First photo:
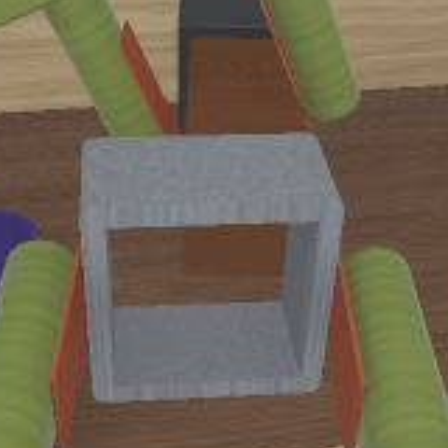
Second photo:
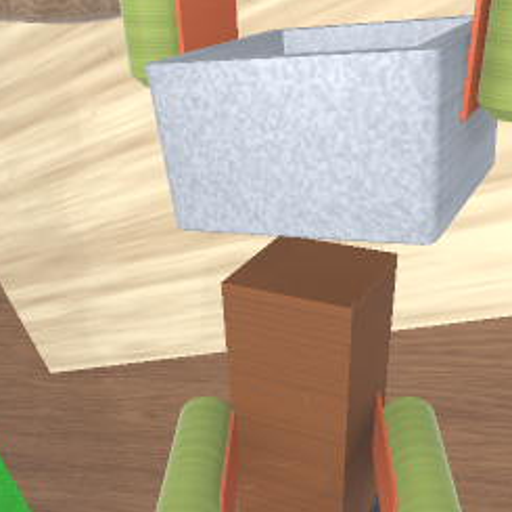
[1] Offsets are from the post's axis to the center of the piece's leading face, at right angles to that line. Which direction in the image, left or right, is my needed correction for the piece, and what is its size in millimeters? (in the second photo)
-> Left, 5.0 mm

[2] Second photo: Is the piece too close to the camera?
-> Yes.

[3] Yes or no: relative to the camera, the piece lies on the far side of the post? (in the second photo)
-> No

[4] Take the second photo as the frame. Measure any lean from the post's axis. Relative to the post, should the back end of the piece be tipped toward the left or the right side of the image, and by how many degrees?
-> Toward the right side, 5 degrees

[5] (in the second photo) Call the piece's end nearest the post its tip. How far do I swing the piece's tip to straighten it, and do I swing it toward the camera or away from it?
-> 2°, away from the camera

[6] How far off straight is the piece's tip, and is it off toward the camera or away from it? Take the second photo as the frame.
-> 2°, toward the camera

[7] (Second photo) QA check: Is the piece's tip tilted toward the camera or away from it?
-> The tip is tilted 2° toward the camera.
